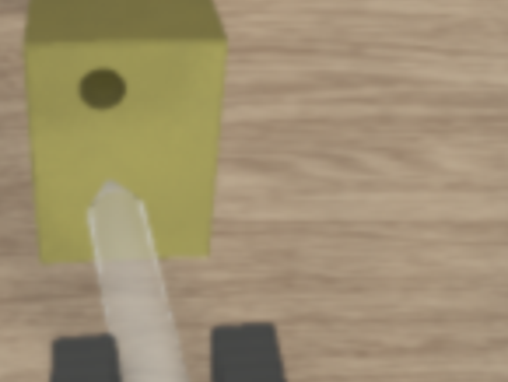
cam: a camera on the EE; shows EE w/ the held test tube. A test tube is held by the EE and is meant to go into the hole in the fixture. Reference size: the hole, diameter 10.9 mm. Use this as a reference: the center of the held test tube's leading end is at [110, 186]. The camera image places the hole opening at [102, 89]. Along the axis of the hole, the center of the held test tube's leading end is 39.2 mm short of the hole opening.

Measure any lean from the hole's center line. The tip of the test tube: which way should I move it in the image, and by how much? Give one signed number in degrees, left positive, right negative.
-5°
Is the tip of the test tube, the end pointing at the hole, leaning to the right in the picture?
No
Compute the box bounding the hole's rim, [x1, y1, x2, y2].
[78, 68, 126, 109]
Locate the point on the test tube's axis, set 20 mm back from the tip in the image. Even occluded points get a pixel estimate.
[124, 251]
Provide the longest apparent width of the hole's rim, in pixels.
48
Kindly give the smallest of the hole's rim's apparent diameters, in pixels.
41
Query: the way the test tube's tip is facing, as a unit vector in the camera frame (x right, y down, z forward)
[-0.21, -0.74, 0.64]
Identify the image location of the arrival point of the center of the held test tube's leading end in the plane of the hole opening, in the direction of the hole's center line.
[104, 90]
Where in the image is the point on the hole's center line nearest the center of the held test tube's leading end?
[108, 185]
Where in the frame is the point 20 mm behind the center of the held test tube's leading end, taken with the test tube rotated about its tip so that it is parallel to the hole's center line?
[115, 252]
